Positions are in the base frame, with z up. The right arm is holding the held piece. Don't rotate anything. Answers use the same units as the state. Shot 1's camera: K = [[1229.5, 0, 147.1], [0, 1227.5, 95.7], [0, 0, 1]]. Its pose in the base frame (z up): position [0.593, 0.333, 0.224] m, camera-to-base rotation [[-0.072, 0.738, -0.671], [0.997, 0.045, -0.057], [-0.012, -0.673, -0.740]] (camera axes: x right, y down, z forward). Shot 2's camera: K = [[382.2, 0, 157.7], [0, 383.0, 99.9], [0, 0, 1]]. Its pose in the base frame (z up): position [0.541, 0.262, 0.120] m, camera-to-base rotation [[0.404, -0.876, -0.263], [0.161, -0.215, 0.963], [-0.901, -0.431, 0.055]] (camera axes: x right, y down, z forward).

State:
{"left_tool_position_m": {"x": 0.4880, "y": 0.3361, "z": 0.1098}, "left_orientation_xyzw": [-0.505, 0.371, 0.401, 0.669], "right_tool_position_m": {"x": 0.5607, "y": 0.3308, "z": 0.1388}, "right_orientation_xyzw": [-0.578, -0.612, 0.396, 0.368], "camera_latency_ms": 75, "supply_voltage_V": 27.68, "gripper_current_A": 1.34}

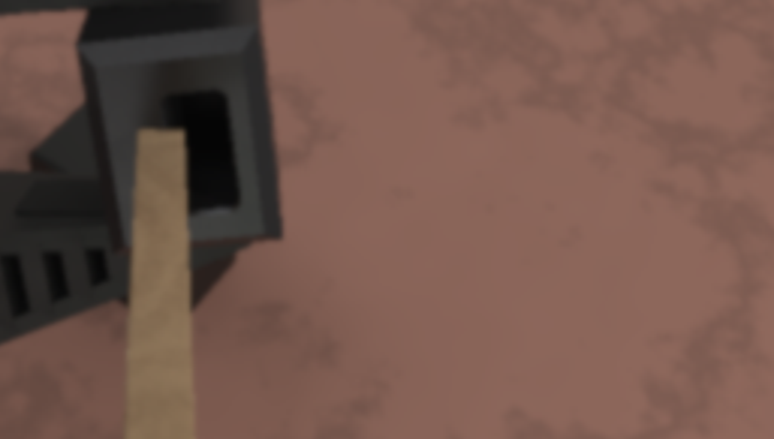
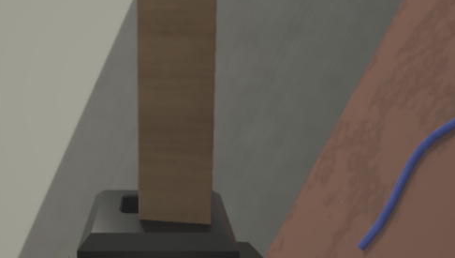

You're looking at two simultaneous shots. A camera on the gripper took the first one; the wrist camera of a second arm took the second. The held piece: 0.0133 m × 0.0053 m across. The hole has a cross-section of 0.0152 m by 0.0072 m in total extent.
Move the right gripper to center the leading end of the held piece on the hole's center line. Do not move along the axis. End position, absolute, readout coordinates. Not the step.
{"x": 0.5592, "y": 0.3354, "z": 0.1422}
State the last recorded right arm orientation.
[-0.578, -0.612, 0.396, 0.368]
